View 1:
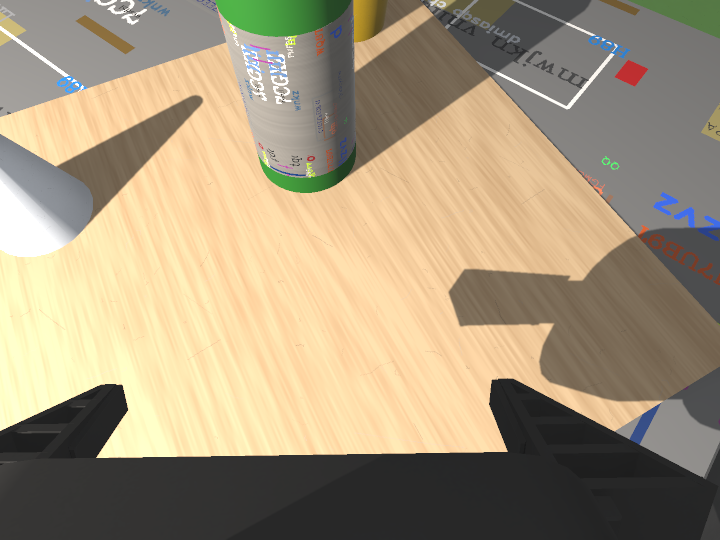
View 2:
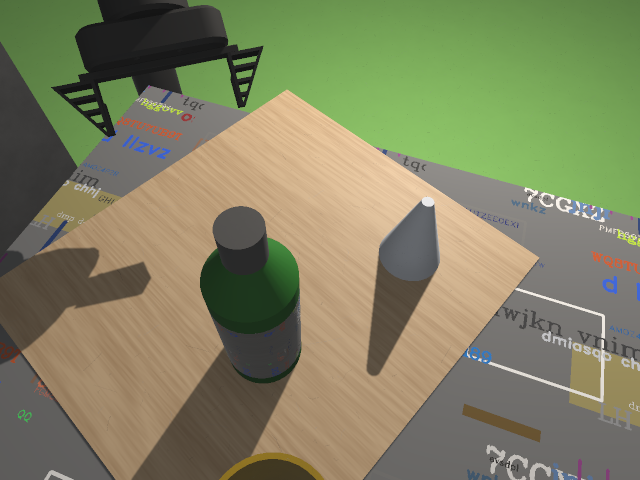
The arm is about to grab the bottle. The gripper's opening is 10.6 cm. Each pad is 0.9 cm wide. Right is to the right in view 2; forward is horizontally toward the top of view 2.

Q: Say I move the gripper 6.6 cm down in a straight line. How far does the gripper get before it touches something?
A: All the way
